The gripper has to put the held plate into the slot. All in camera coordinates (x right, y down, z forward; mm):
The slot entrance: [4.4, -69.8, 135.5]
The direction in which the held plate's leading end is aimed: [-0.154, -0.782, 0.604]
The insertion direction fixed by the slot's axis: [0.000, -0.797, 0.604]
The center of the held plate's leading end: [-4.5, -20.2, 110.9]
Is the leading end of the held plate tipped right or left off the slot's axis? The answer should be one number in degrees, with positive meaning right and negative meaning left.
-9

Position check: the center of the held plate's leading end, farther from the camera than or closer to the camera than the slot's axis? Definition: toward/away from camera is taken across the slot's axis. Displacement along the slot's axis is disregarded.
Farther

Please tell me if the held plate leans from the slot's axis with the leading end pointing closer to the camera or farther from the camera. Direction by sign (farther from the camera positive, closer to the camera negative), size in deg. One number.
1

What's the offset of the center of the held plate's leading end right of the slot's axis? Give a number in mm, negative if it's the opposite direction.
-8.8
